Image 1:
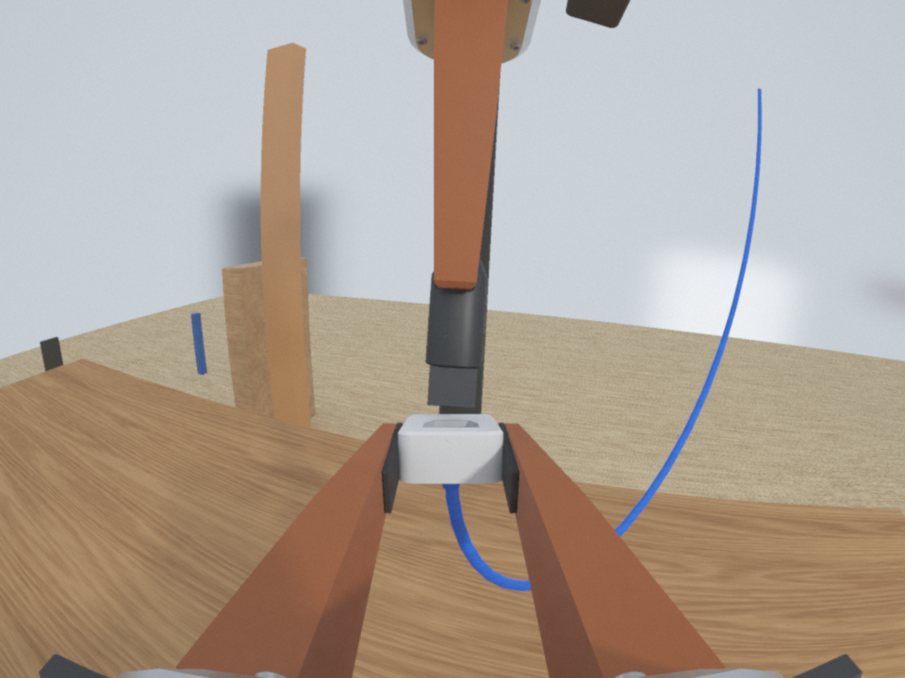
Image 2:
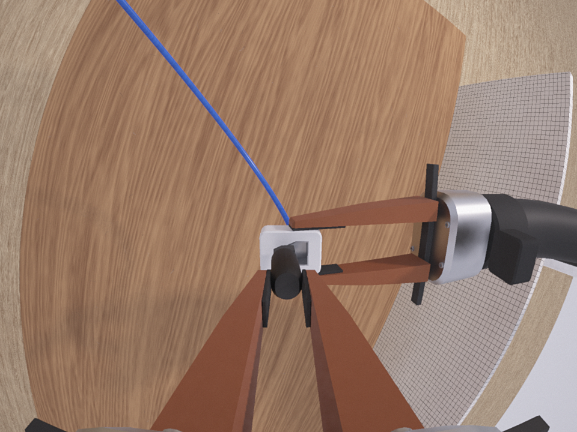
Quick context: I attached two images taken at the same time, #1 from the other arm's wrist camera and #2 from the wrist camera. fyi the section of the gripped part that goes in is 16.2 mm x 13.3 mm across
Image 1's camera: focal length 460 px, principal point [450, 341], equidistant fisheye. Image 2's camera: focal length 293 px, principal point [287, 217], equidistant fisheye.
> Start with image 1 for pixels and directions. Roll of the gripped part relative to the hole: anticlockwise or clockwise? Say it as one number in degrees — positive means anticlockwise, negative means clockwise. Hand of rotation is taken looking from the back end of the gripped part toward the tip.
0.0
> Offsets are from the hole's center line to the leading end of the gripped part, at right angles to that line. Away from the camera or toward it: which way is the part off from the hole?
away
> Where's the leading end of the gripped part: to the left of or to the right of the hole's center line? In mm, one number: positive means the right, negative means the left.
0
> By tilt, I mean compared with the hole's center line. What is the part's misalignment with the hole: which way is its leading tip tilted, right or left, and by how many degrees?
Left, 3.9 degrees
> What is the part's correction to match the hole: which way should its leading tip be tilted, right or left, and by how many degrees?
Right, 3.9 degrees
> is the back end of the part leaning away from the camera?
no
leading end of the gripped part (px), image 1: [450, 403]
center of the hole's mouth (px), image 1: [450, 423]
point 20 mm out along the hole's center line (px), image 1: [450, 364]
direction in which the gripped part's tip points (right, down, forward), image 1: [-0.07, 1.00, 0.02]
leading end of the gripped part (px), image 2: [283, 256]
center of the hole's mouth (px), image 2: [297, 253]
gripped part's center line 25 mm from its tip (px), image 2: [285, 269]
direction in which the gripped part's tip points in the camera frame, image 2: [-0.05, -0.17, 0.99]
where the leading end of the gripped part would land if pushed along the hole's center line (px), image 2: [283, 253]
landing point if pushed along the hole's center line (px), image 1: [450, 419]
